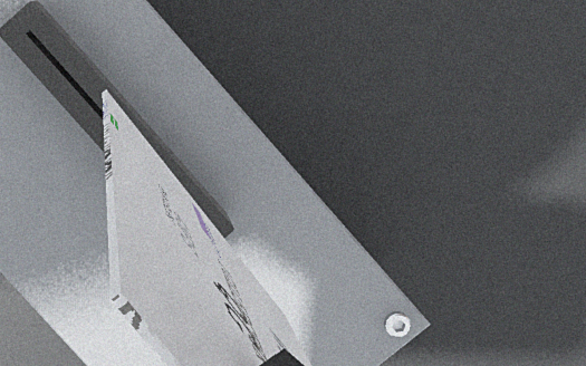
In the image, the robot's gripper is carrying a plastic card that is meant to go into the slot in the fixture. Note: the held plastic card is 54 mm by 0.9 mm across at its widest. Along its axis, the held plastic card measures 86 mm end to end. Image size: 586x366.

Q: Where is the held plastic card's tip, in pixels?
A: (195, 206)
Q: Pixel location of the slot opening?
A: (116, 131)
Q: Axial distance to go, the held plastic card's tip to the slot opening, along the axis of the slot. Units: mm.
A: Unclear from nearly end-on: roughly 10 to 28 mm. A look from the side would settle it.
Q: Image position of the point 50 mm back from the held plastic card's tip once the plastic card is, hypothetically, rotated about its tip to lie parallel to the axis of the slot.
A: (237, 319)
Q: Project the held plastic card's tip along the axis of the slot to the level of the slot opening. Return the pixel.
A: (186, 182)
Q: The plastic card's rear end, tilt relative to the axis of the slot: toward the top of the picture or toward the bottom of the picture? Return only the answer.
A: Down
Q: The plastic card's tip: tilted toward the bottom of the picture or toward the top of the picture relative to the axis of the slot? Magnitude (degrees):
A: Up, 2°
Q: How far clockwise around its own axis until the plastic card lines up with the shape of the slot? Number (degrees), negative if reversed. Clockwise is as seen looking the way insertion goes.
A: -4
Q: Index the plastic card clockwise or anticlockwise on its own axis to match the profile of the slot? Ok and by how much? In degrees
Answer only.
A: Anticlockwise, 4°
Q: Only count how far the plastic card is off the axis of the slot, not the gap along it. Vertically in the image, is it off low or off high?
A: Low
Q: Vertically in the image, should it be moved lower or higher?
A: Higher
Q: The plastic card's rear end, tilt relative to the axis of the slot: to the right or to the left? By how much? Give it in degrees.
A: Right, 2°
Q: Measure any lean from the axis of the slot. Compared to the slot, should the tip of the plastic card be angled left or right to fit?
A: Right.
